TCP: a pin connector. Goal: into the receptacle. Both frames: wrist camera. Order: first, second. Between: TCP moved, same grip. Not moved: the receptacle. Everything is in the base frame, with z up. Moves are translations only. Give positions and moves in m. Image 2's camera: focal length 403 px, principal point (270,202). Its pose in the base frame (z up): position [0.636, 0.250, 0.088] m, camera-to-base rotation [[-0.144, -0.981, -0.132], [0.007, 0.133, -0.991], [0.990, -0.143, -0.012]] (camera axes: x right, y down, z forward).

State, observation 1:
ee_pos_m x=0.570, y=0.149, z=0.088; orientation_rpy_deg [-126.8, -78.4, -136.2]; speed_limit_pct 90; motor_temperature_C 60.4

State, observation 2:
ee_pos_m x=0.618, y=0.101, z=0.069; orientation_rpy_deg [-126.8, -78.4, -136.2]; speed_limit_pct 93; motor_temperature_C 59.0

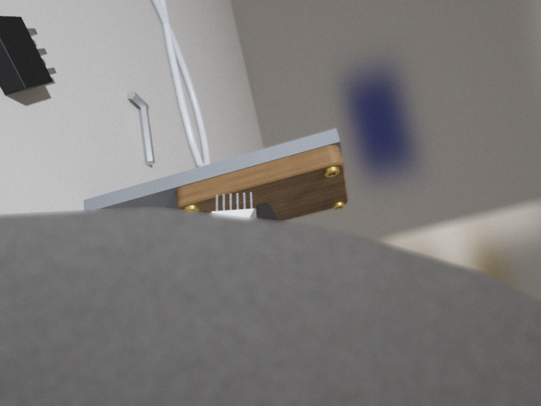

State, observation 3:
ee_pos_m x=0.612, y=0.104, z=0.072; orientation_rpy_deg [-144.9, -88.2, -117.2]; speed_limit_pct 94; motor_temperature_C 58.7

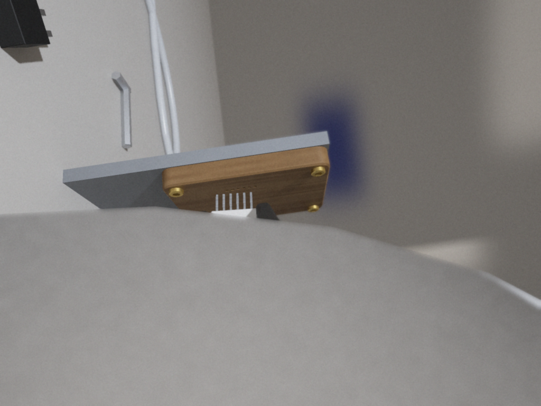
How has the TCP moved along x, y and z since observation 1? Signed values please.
x=0.042, y=-0.045, z=-0.016

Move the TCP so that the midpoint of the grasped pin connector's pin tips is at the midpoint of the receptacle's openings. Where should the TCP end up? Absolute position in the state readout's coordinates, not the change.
x=0.611, y=0.074, z=0.073
